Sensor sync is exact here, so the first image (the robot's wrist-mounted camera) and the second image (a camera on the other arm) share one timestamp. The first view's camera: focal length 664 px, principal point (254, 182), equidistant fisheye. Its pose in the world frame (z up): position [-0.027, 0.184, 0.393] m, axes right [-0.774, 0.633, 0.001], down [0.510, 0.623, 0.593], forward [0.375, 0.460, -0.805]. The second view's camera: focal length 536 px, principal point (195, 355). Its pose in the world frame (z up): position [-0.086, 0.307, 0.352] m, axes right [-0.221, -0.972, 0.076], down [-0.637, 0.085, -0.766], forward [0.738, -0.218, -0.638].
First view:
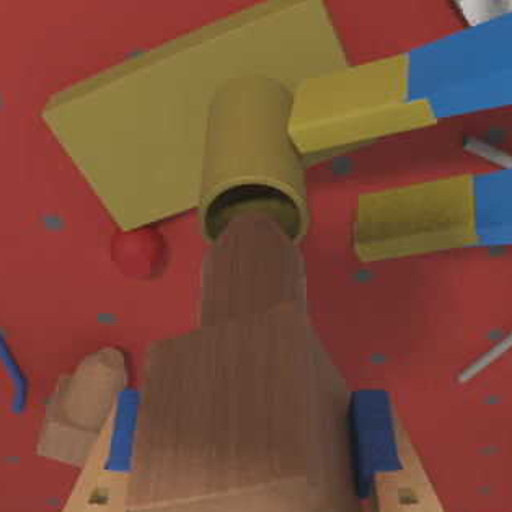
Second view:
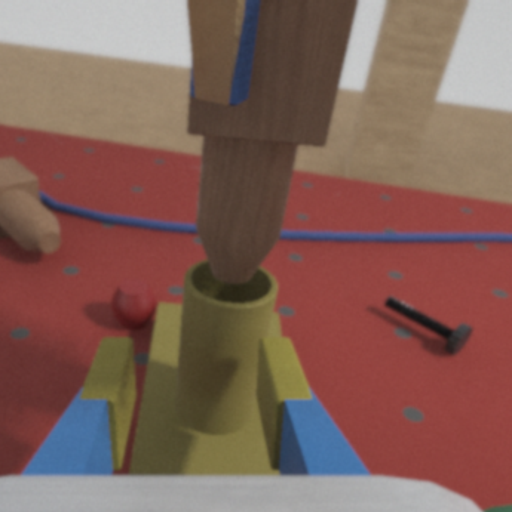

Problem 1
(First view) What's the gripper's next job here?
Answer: It's lined up and straight, so guide it straight in.
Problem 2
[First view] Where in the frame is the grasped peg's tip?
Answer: (253, 228)
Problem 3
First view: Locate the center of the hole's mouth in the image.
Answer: (252, 222)
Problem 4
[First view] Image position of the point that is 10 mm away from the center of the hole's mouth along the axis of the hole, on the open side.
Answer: (252, 250)
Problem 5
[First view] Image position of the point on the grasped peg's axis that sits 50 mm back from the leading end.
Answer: (252, 406)
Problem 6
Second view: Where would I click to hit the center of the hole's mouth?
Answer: (231, 280)
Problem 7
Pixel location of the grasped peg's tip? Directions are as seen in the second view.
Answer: (232, 273)
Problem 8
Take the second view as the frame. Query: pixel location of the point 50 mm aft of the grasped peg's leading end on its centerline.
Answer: (259, 77)
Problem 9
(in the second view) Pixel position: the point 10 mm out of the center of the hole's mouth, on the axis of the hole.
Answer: (235, 248)
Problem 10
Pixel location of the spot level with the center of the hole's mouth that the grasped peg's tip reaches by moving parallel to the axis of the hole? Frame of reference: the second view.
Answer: (231, 280)
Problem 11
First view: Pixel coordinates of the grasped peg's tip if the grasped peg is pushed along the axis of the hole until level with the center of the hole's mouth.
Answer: (253, 222)
